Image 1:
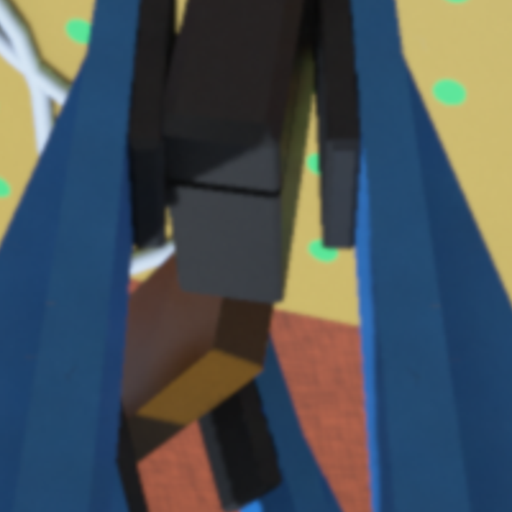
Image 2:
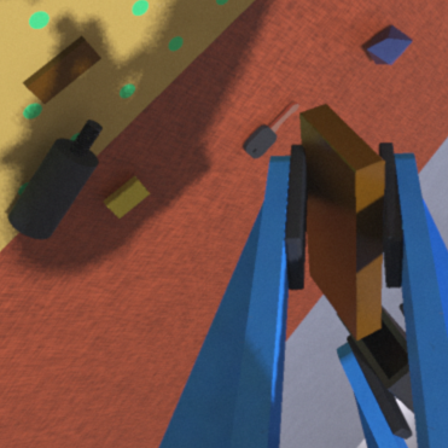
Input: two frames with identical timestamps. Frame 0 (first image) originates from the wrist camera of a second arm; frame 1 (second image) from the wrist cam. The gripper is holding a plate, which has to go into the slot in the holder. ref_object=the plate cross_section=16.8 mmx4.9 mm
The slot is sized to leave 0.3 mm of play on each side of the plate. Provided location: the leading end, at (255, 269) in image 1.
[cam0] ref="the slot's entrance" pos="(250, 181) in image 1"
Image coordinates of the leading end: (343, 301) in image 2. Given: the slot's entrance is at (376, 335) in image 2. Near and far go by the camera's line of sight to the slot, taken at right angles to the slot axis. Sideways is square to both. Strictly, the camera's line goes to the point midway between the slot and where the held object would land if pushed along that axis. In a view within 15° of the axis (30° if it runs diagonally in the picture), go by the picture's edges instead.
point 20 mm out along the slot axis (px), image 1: (256, 291)
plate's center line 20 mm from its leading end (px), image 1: (173, 341)
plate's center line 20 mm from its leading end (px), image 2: (342, 221)
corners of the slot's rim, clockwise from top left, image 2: (343, 312), (364, 295), (411, 360), (388, 379)
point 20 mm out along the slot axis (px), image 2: (335, 292)
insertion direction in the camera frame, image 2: [0.40, 0.61, 0.68]
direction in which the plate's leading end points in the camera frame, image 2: [0.02, 0.82, 0.57]
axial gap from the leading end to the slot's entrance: 16 mm
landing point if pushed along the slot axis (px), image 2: (375, 334)
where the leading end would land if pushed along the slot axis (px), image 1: (250, 179)

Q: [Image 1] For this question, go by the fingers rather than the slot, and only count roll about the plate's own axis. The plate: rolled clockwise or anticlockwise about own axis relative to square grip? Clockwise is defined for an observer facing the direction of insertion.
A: anticlockwise

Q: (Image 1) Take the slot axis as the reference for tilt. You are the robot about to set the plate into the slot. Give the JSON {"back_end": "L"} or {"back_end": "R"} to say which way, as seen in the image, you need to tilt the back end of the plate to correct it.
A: {"back_end": "R"}

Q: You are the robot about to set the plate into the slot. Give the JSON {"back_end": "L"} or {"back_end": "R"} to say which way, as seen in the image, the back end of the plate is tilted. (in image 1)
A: {"back_end": "L"}

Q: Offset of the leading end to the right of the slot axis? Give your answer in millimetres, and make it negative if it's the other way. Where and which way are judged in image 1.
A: 0

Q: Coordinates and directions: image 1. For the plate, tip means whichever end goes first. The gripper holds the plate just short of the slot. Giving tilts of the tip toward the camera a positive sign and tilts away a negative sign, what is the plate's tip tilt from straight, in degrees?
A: +6°

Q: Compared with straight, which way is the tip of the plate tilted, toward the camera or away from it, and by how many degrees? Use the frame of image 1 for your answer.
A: Toward the camera, 6°
